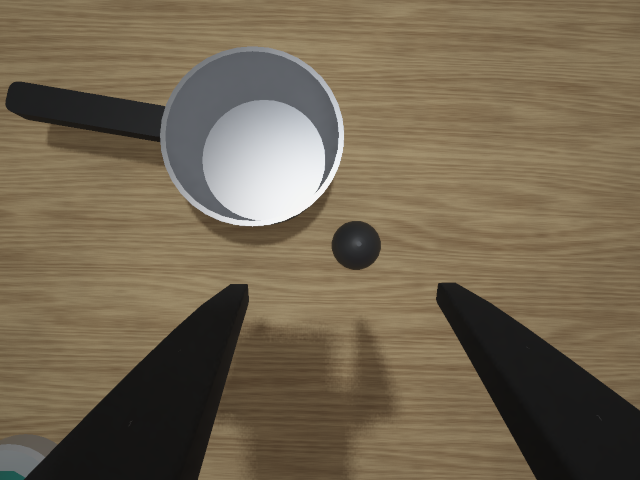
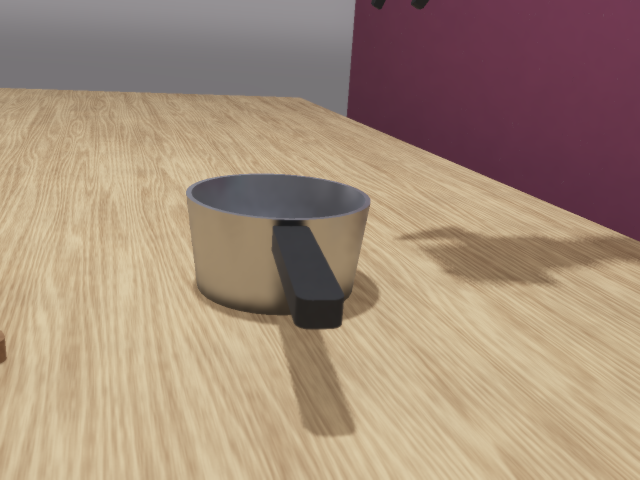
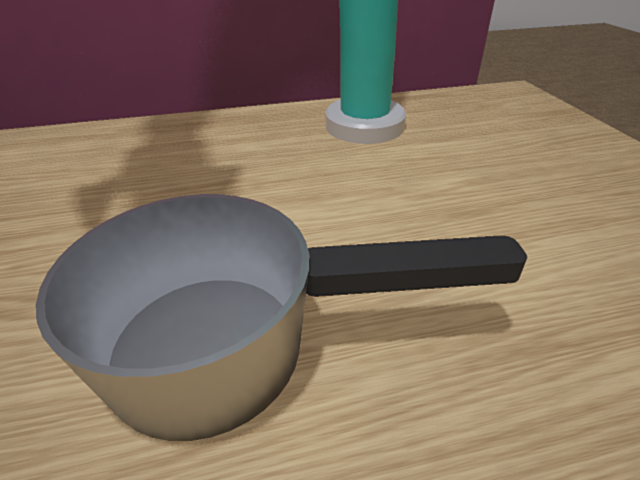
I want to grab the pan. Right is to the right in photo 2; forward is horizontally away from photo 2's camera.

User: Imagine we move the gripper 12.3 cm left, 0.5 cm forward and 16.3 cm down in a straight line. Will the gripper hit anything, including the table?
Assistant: Yes.
